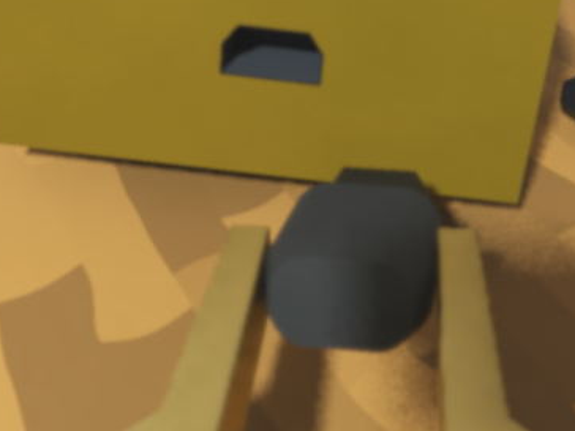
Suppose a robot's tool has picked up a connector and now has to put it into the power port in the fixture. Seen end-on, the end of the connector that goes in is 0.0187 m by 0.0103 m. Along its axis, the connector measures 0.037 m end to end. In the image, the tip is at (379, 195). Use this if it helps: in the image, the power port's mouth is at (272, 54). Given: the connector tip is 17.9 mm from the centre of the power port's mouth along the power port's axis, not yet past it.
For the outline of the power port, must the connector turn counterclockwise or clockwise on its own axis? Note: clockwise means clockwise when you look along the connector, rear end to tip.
Clockwise
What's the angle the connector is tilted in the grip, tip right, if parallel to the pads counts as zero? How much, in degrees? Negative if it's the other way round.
5.5
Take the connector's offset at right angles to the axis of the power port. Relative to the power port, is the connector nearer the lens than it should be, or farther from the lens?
Farther
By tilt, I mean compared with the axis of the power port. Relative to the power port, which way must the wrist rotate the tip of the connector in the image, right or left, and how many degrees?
Left, 8.3 degrees
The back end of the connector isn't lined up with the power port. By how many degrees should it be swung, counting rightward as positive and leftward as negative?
+8.3°
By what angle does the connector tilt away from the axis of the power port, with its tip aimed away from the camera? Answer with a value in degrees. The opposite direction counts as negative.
14.5
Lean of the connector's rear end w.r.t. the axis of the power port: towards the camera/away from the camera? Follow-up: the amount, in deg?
Towards, 14.5 degrees
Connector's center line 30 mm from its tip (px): (350, 278)
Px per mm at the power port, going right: 5.2
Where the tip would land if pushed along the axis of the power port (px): (383, 137)
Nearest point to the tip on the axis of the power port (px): (255, 105)
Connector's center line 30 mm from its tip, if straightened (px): (369, 327)
